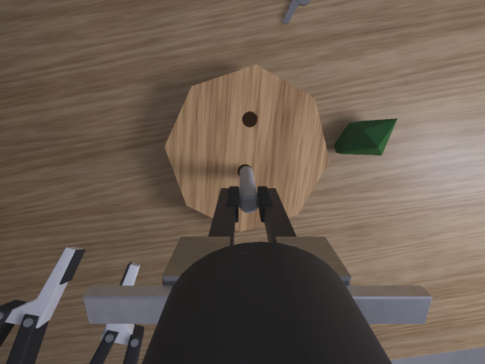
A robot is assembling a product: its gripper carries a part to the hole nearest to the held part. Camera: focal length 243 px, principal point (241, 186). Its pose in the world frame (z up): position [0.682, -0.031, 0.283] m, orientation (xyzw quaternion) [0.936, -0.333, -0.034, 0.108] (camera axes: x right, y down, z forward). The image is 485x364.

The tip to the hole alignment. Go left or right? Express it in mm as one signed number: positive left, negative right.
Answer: 1.3
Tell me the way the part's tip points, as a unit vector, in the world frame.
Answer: [0.06, 0.06, -1.00]
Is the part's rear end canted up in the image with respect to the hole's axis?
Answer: No
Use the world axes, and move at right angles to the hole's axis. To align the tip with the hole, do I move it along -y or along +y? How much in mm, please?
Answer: +y, 1.1 mm
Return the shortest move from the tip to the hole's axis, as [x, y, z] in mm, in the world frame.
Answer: [-0.8, 1.1, 0.0]
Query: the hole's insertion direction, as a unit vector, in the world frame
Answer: [0.00, 0.00, -1.00]
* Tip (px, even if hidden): (246, 172)
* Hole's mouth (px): (245, 171)
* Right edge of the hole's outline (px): (252, 171)
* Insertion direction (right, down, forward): [-0.01, -0.22, 0.97]
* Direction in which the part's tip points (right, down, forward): [0.00, -0.30, 0.95]
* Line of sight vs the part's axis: 14.1°
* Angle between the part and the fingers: 0.0°
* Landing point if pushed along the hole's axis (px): (246, 171)
